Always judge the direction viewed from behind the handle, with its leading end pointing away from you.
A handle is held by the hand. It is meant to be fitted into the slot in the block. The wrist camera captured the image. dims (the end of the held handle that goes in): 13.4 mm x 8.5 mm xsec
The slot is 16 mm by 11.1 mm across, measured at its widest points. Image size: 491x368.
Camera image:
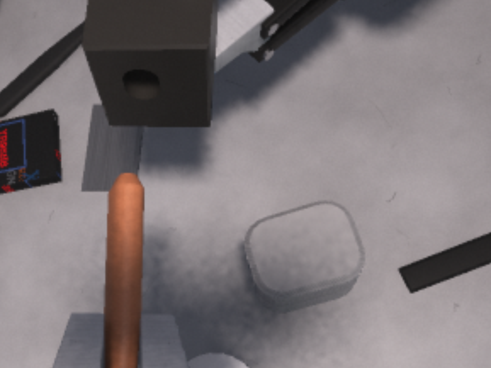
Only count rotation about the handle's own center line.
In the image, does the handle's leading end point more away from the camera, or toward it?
Away
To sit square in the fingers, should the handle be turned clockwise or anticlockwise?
Anticlockwise
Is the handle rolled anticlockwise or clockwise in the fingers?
Clockwise
